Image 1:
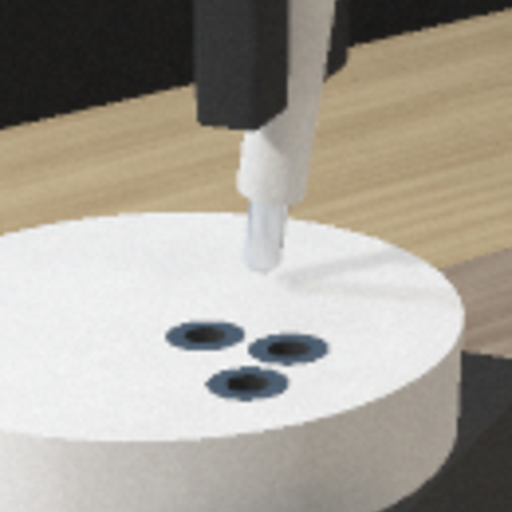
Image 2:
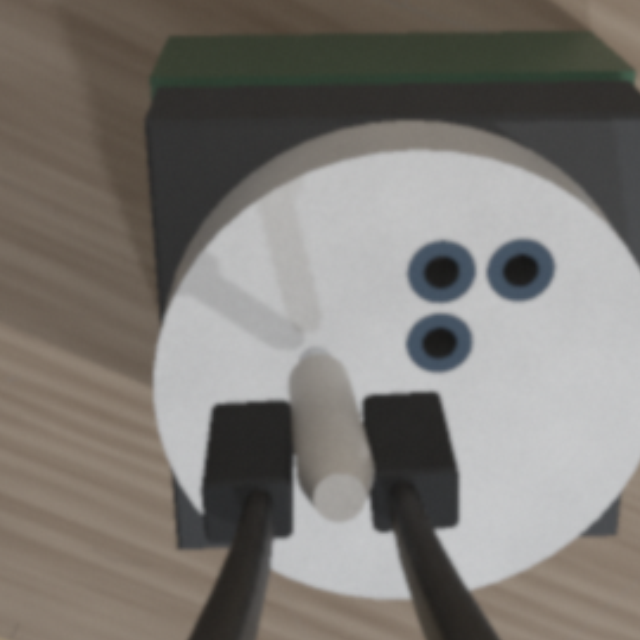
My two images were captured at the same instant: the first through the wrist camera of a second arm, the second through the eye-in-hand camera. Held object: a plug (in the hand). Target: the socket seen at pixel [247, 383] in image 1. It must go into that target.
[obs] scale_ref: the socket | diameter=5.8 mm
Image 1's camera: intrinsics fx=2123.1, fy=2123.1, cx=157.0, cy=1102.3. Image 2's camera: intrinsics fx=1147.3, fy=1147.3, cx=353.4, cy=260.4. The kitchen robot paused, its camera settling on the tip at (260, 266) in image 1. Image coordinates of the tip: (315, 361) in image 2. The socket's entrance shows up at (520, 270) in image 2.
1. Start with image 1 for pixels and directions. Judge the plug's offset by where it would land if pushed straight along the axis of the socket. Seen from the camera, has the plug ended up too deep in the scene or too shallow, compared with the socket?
Too deep

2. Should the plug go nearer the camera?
Yes

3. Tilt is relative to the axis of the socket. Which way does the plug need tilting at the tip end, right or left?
Right

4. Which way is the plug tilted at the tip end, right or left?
Left

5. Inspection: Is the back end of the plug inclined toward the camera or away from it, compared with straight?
The back end is inclined 7° toward the camera.

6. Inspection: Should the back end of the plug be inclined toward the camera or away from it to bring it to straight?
The back end should be inclined 7° away from the camera.

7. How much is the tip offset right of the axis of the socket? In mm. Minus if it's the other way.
1.8

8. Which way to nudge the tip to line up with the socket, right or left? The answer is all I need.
Left
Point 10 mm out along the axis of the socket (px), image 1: (247, 306)
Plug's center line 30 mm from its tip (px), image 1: (292, 46)
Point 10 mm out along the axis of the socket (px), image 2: (533, 297)
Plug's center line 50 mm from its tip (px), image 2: (339, 494)
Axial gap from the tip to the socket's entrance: 2.5 mm
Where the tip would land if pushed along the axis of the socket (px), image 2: (314, 353)
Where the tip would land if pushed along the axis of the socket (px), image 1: (260, 284)

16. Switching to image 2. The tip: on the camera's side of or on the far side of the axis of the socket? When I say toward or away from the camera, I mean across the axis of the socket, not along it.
Far side

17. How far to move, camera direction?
6.4 mm toward the camera.
